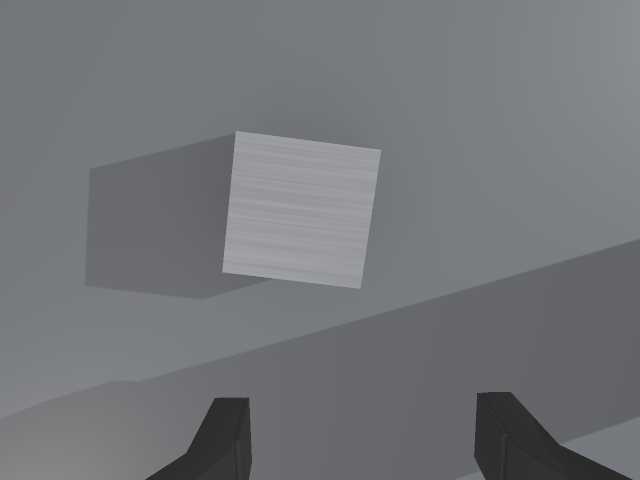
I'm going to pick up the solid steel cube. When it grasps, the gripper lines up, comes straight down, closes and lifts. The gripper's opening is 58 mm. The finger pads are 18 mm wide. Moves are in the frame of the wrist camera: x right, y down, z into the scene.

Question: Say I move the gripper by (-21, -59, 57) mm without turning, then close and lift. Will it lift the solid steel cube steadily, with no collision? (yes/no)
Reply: yes

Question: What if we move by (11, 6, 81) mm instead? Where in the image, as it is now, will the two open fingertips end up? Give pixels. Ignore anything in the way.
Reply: (303, 376) and (446, 373)

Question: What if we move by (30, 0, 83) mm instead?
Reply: (349, 360) and (491, 357)

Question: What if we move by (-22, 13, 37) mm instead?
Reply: (196, 431) and (375, 427)

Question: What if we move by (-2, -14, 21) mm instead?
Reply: (251, 356) and (447, 353)
